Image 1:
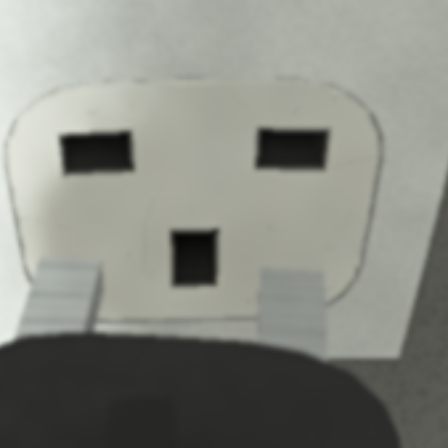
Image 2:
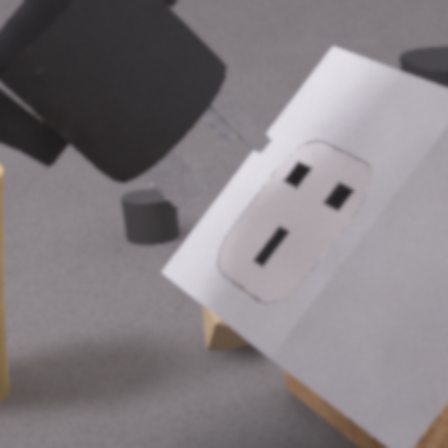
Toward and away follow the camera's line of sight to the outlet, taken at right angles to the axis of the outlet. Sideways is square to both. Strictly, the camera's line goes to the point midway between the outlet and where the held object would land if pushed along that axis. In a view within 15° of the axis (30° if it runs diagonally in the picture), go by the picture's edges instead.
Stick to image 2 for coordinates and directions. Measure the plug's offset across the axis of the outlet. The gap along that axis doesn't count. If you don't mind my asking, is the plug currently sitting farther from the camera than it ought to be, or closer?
farther
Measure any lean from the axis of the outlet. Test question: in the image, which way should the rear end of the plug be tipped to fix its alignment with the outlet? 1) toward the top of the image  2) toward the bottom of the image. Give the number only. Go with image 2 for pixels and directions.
2
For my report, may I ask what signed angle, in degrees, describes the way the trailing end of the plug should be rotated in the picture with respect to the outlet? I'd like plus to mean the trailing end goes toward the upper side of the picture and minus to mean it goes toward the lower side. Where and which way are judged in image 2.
-4°
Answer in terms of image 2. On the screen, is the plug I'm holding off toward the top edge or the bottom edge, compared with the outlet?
bottom
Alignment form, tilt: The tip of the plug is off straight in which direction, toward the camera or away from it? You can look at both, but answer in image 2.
The tip is off straight by 7° toward the camera.
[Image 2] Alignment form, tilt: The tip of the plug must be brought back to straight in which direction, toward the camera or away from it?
The tip must be brought back 7° away from the camera.
